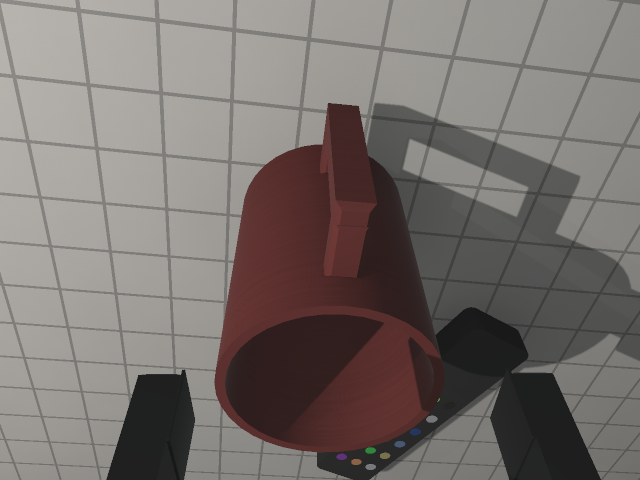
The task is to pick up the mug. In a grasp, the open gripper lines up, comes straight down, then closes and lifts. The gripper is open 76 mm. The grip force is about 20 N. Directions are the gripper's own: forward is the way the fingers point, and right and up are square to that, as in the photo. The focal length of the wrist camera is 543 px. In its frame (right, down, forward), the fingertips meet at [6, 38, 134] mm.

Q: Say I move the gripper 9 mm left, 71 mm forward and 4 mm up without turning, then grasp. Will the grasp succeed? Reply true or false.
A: true

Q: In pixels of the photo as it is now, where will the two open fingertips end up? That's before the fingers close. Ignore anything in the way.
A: [198, 216] and [418, 217]

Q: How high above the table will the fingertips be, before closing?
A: 63 mm

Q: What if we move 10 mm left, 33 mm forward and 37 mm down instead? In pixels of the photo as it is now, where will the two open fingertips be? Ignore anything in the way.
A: [190, 382] and [416, 381]
